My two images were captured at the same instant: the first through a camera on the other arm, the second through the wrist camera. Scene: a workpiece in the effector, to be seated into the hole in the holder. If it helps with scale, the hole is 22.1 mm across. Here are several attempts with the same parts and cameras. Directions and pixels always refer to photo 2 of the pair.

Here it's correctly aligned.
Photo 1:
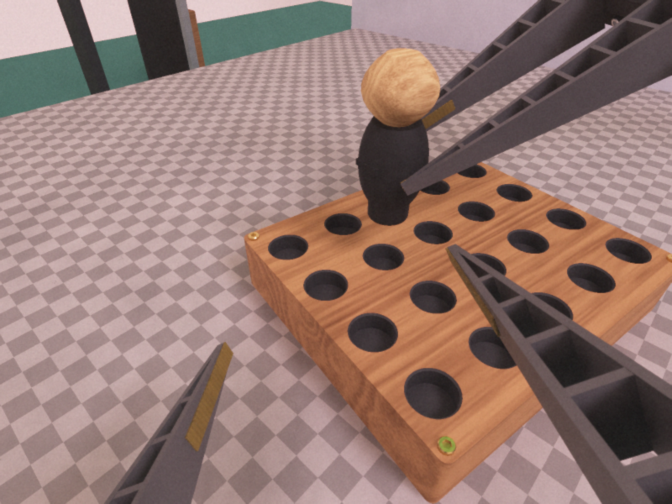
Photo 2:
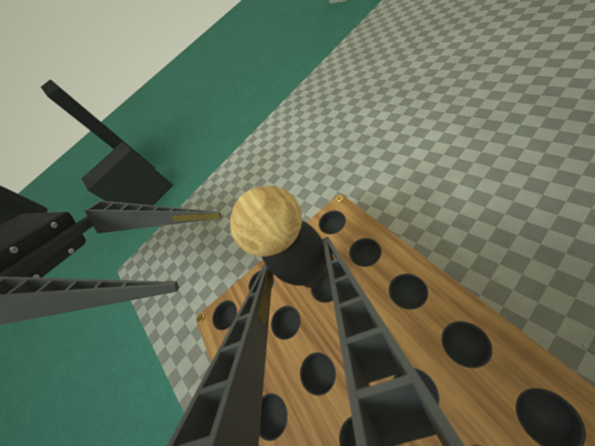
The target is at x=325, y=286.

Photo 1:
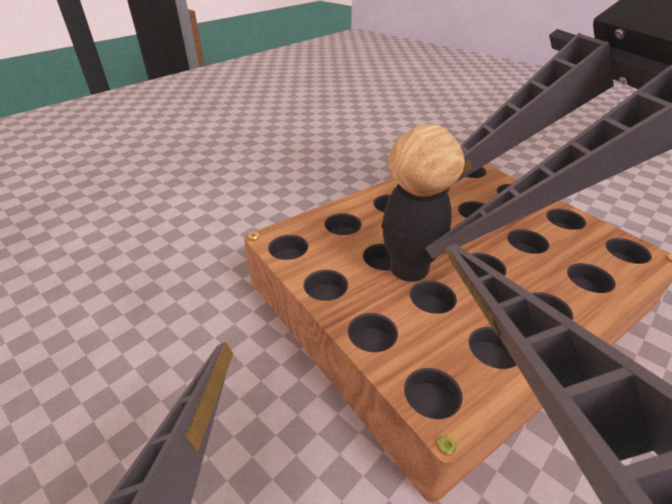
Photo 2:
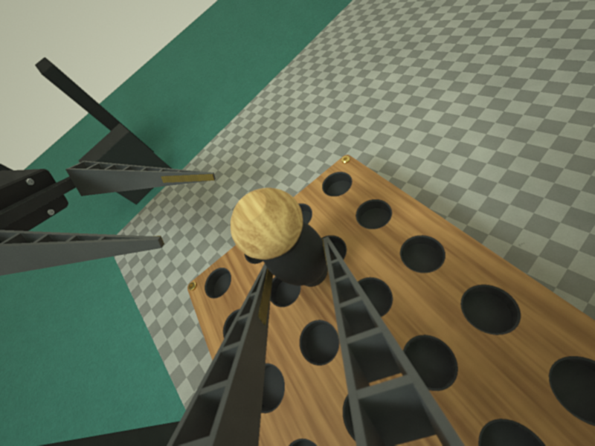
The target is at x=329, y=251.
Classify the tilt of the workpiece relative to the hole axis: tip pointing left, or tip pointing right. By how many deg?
0°
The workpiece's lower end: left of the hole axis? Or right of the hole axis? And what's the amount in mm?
Left, 11.9 mm
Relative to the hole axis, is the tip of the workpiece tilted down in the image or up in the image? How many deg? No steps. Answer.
0°
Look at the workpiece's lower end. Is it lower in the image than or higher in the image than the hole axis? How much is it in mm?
Lower, 12.9 mm
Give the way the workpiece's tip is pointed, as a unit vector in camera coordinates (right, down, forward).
[0.37, 0.49, 0.79]
